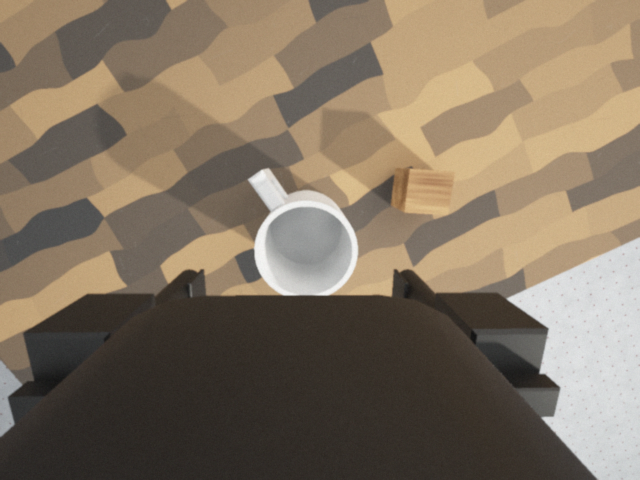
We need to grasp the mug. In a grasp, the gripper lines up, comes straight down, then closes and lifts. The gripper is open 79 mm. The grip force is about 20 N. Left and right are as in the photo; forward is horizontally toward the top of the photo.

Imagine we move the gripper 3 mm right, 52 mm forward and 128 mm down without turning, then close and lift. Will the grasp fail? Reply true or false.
true

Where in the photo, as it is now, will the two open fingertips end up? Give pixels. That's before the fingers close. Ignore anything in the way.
(254, 161) and (356, 163)

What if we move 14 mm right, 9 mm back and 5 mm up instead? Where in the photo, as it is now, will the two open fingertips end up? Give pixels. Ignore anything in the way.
(237, 314) and (425, 313)

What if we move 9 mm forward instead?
(204, 270) and (393, 270)

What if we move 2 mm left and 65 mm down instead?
(235, 249) and (361, 249)

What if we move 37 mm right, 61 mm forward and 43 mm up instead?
(282, 130) and (586, 135)
